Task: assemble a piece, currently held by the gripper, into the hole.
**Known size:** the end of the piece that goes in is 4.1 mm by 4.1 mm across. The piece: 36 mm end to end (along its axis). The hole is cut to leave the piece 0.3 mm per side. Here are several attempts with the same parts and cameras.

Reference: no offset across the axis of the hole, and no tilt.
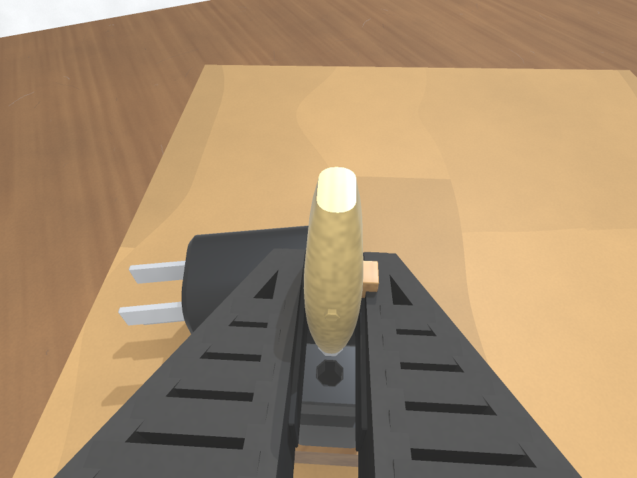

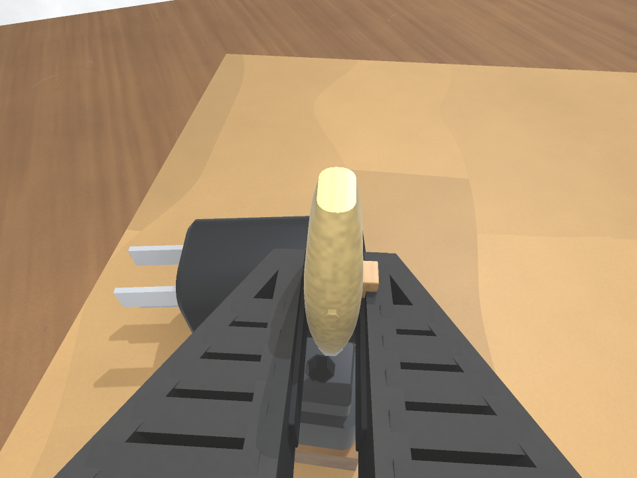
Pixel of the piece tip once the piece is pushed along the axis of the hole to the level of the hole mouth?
[330, 362]
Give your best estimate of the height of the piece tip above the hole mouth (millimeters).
6.5 mm

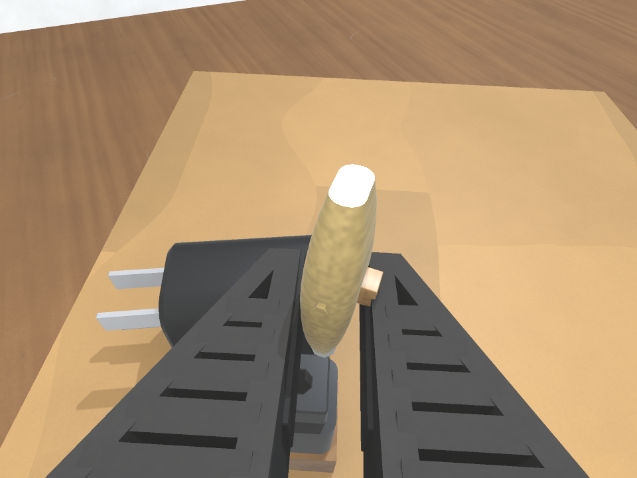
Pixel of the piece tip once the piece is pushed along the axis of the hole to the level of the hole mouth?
[319, 383]
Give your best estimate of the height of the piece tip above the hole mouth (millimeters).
15.6 mm

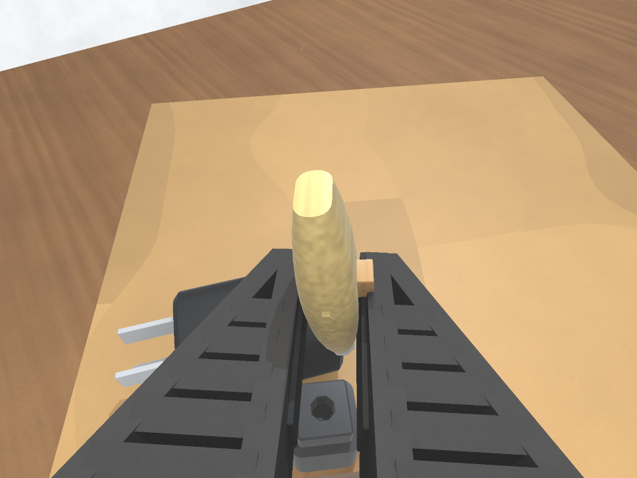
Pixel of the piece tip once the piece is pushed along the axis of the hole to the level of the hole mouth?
[338, 399]
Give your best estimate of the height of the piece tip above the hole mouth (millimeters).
26.6 mm

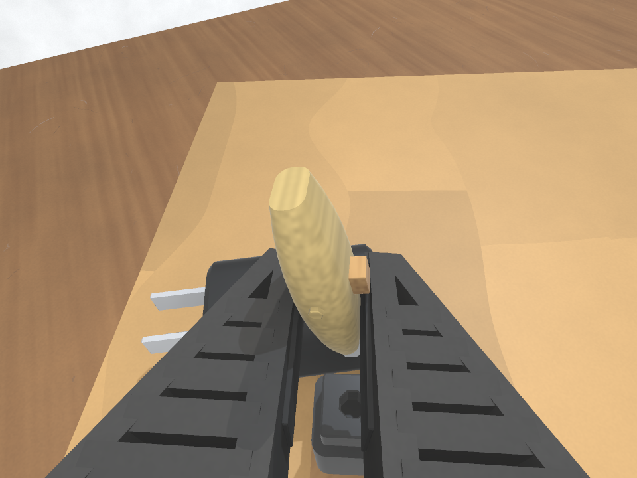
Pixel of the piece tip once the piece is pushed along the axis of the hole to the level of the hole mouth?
[352, 382]
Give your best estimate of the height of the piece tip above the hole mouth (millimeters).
15.2 mm

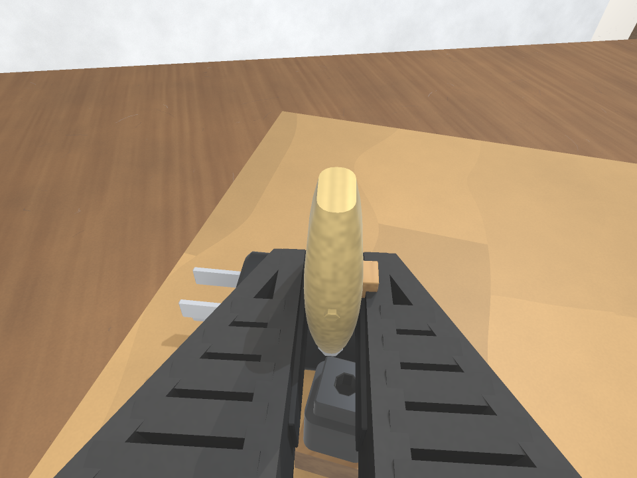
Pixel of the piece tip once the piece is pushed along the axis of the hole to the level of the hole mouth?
[323, 408]
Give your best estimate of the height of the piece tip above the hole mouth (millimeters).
23.8 mm
